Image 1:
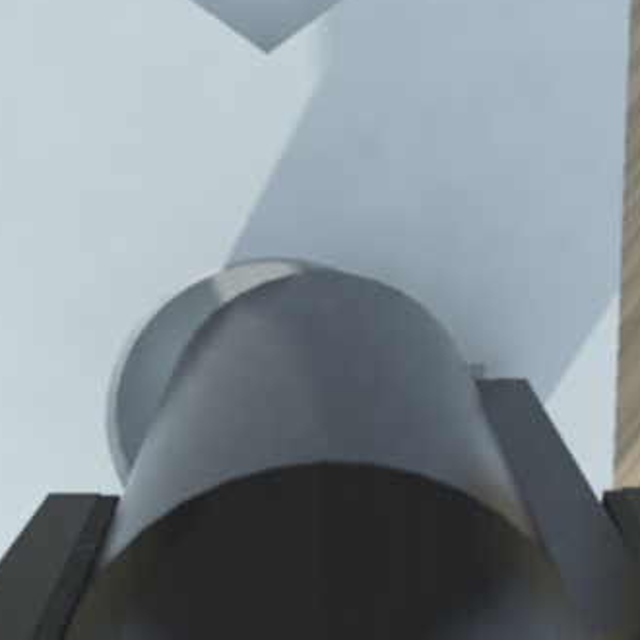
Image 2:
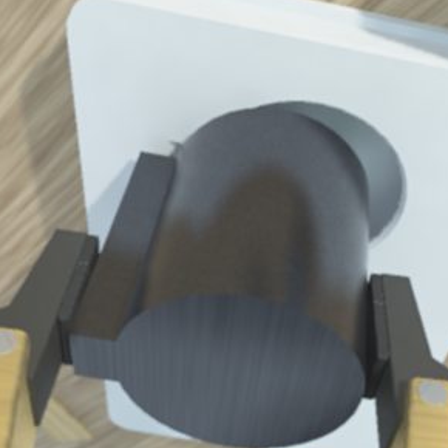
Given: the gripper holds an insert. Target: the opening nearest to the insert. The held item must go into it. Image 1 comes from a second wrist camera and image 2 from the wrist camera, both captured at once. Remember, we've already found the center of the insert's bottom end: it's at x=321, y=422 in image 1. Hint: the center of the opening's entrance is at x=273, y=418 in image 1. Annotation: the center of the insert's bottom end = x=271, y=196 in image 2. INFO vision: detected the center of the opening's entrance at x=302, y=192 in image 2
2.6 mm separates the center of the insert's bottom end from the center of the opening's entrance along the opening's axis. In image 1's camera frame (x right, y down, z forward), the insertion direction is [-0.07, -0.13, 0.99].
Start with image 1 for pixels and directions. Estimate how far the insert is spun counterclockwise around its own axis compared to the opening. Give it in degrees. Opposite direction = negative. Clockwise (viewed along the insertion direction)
0
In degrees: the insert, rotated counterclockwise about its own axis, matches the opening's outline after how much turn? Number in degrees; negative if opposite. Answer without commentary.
0
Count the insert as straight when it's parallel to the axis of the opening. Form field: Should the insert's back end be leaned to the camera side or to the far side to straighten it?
The back end should be leaned 3° to the camera side.
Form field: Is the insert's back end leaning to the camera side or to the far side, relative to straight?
The back end leans 3° to the far side.
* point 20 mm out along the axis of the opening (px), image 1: x=265, y=491
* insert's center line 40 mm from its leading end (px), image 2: x=245, y=341
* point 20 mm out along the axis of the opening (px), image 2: x=293, y=260
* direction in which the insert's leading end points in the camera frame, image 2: [0.07, -0.76, 0.65]
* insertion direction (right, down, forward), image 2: [0.08, -0.78, 0.62]
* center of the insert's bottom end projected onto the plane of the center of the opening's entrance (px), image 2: x=272, y=188
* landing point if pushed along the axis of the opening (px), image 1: x=321, y=414
